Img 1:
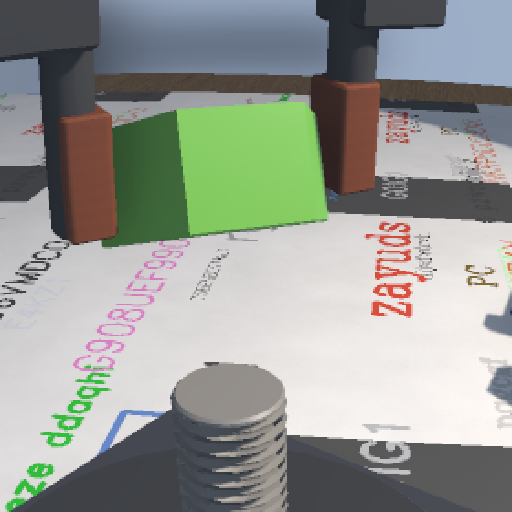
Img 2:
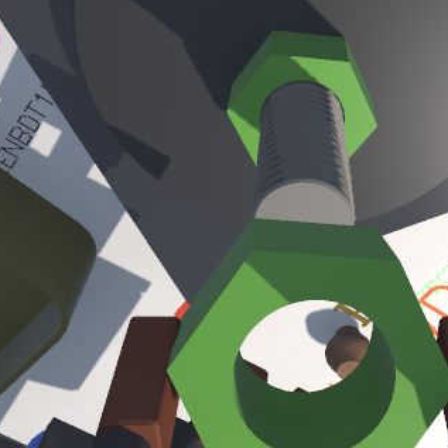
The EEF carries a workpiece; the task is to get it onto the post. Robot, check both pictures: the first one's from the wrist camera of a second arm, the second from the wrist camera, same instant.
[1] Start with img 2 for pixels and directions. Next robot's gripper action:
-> Tilt the workpiece's back end 4.2 degrees to the left and 21.0 degrees further from the camera, pivoting on its leading end. Move the workpiece 1.0 mm further from the camera. Then slide it straight on.
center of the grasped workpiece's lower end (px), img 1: (220, 233)
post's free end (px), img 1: (228, 390)
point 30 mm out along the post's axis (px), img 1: (222, 251)
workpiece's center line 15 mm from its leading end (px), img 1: (211, 152)
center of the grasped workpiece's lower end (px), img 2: (304, 326)
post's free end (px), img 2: (303, 223)
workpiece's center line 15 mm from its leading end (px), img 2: (311, 363)
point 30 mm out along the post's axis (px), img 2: (303, 318)
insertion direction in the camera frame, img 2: [0.00, -0.44, 0.90]
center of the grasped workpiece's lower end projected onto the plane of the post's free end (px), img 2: (303, 220)
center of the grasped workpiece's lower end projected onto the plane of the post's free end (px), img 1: (226, 387)
